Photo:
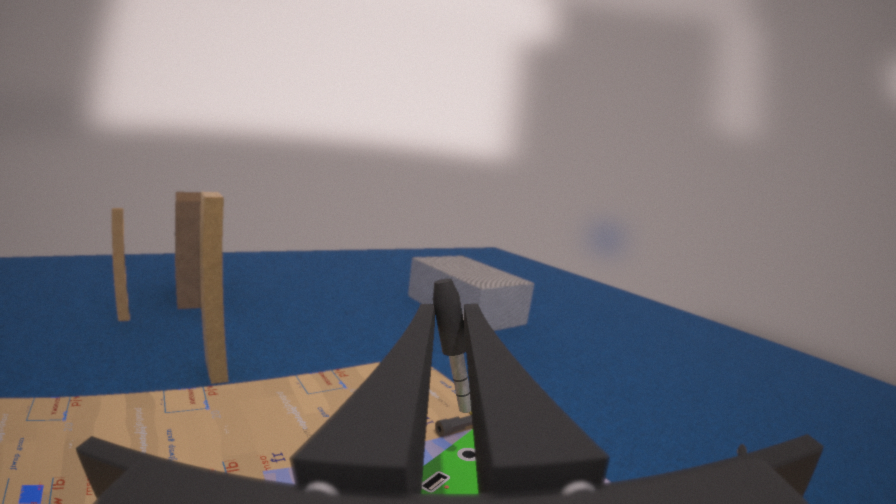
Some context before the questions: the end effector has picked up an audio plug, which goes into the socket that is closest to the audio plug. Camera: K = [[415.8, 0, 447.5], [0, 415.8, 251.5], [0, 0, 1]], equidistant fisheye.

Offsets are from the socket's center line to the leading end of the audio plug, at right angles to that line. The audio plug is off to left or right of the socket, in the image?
Left
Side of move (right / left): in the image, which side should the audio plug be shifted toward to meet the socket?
Right
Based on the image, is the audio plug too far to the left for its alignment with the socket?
Yes
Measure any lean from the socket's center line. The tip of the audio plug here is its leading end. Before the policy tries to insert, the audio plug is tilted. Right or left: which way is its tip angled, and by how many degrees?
Right, 13 degrees
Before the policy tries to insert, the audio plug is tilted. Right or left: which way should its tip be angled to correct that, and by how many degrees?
Left, 13 degrees
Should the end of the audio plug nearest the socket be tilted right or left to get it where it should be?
left
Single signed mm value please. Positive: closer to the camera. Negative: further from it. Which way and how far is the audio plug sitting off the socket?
4.3
